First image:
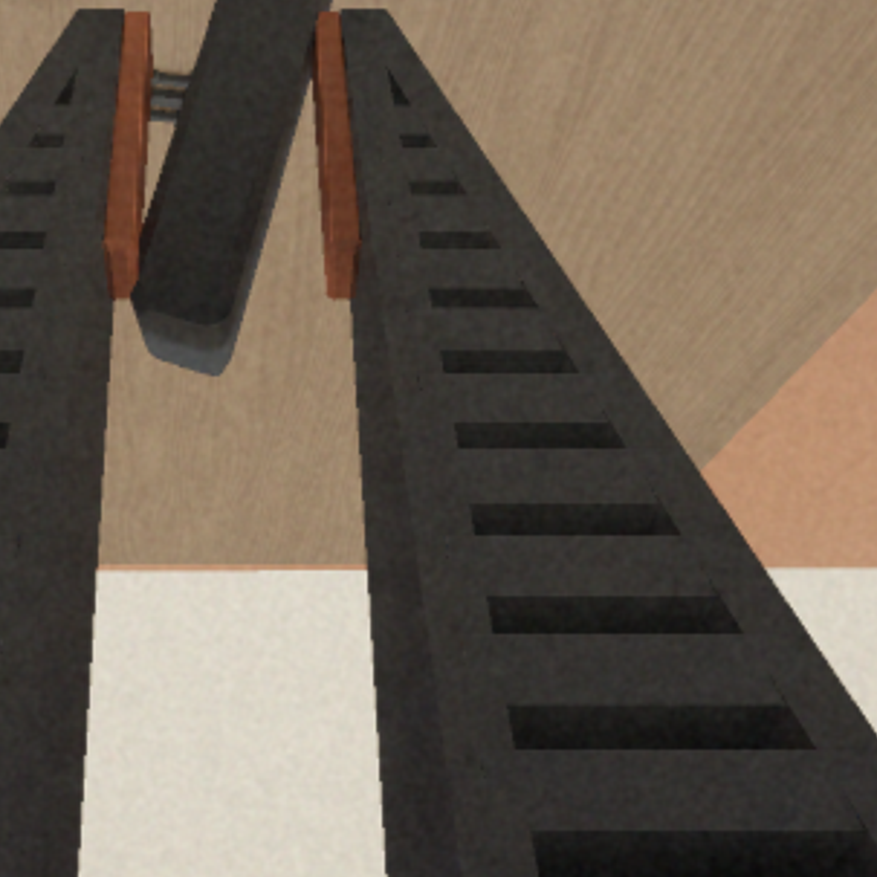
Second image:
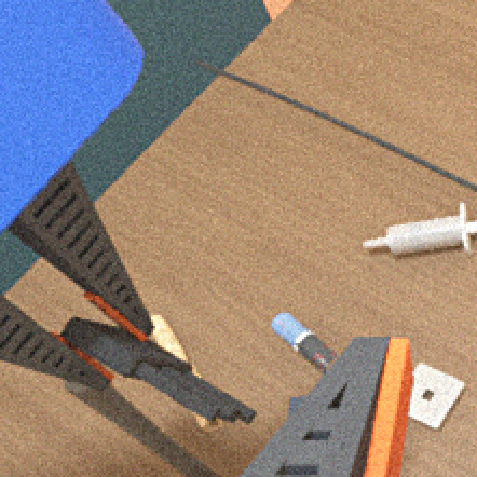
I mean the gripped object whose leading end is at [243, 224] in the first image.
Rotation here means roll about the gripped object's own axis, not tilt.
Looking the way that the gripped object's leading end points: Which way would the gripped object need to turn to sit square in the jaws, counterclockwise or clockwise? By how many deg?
counterclockwise, 16.1 deg
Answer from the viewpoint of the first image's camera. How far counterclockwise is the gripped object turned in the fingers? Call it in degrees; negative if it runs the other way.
-16.1
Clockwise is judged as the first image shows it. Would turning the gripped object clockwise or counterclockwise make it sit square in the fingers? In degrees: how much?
counterclockwise, 16.1 deg
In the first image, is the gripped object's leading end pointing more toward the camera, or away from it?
away
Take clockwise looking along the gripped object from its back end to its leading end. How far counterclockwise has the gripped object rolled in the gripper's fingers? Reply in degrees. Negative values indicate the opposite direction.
-16.1
